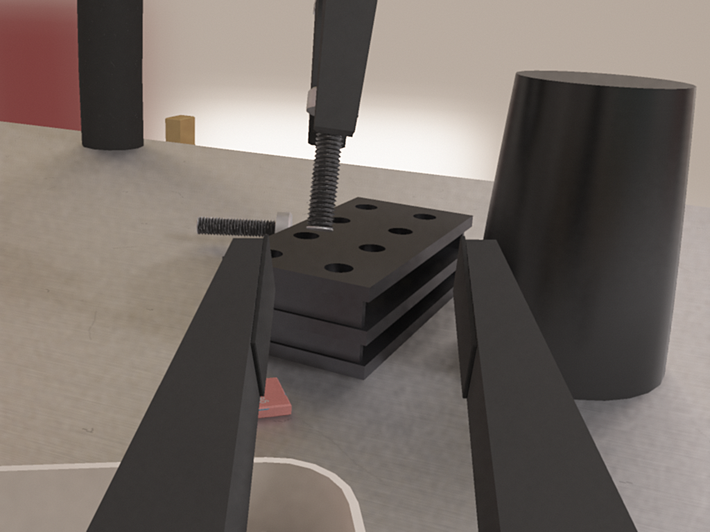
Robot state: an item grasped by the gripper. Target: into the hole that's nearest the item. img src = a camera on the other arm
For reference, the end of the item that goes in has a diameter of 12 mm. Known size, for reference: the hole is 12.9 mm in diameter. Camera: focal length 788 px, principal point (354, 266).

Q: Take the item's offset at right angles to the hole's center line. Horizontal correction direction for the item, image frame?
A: right
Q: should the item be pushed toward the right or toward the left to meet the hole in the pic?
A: toward the right
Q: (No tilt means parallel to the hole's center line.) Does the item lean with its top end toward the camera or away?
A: away
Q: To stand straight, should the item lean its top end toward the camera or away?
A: toward
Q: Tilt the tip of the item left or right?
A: Right
